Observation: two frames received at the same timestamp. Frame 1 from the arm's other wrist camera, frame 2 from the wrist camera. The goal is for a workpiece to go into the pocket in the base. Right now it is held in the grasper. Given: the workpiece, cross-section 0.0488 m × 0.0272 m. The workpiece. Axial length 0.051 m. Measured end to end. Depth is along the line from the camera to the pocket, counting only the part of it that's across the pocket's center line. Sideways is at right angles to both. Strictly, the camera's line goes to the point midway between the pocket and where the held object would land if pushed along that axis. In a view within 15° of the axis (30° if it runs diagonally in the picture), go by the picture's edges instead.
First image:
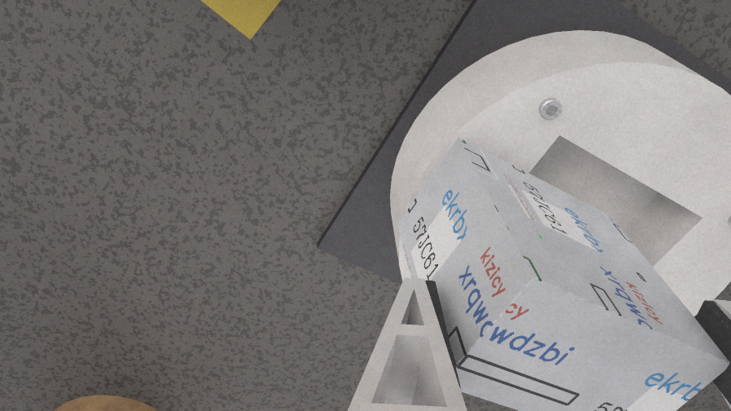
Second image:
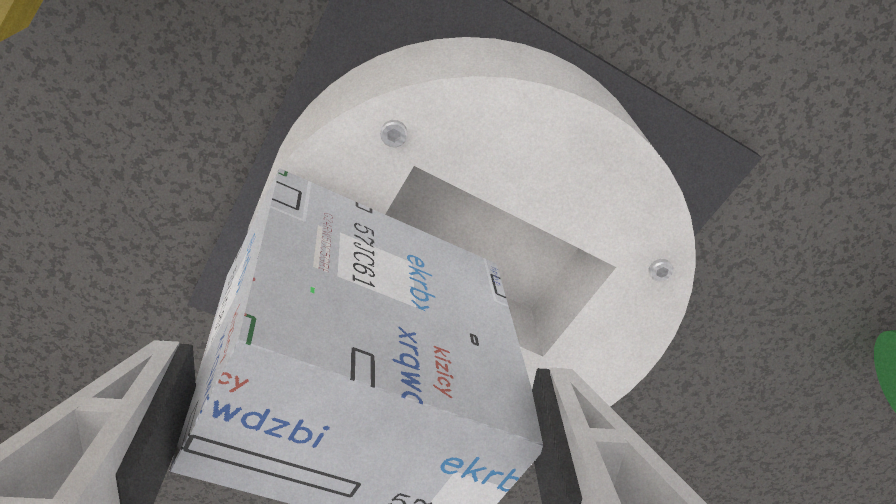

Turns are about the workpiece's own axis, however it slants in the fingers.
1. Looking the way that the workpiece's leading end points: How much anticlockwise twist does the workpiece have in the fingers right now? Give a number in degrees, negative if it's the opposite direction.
-23
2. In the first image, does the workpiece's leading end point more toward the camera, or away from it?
Away
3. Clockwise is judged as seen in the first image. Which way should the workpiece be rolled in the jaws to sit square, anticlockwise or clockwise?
Anticlockwise
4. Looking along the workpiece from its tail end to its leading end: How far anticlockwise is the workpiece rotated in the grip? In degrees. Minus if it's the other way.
-23
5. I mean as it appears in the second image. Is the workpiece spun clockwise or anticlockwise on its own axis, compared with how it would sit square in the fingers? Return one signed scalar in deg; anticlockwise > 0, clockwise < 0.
-23
